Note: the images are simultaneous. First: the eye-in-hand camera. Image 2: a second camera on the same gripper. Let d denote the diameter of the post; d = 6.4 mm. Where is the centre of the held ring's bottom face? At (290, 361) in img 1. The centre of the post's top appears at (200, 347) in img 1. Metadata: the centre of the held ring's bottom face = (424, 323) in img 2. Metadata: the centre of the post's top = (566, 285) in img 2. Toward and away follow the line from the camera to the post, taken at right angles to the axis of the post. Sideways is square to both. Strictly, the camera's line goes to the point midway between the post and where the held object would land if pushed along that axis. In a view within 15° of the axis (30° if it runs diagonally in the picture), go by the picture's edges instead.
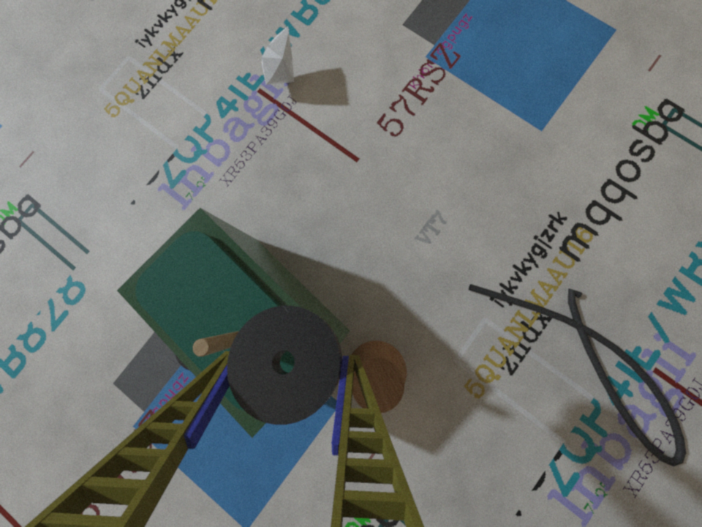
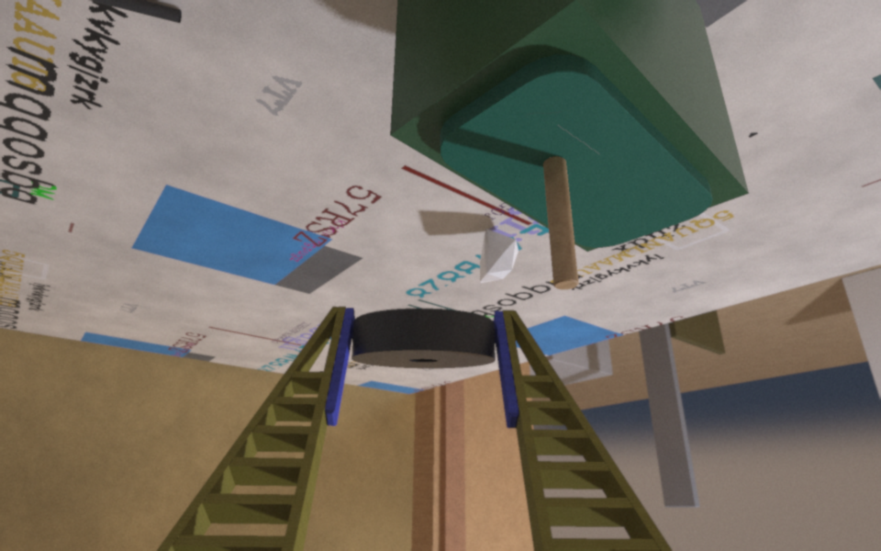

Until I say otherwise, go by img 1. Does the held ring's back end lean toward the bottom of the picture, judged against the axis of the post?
no

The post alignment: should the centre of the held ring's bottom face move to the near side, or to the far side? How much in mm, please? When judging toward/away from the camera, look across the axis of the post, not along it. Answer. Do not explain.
32.8 mm to the far side

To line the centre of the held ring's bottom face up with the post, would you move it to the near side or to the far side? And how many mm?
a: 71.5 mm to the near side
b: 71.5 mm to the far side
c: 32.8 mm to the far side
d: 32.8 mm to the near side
c
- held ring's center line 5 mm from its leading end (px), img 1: (286, 361)
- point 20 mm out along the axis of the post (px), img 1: (167, 356)
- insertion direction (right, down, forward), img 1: [0.05, 0.13, 0.99]
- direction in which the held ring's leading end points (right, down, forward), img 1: [0.05, 0.27, 0.96]
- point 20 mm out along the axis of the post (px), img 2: (573, 361)
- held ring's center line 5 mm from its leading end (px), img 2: (423, 343)
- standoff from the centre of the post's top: 11.5 mm
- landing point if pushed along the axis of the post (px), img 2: (425, 279)
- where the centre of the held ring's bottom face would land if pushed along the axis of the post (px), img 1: (298, 355)
